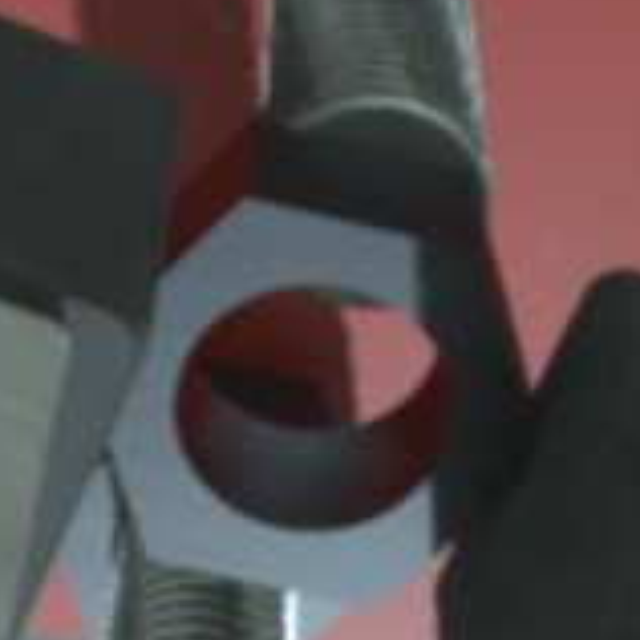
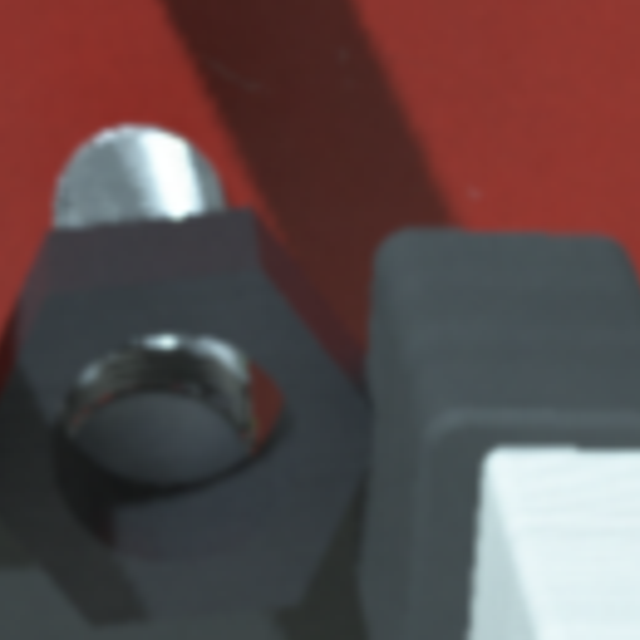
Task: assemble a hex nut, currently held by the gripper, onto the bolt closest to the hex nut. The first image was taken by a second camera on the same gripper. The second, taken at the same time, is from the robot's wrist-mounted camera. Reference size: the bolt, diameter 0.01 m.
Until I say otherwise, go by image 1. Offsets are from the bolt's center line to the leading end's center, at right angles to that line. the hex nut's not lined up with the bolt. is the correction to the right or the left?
to the right
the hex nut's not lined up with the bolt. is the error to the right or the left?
to the left
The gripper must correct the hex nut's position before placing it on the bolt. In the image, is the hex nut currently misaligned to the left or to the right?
To the left
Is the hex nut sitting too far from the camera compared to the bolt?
Yes
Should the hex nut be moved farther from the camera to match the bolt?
No
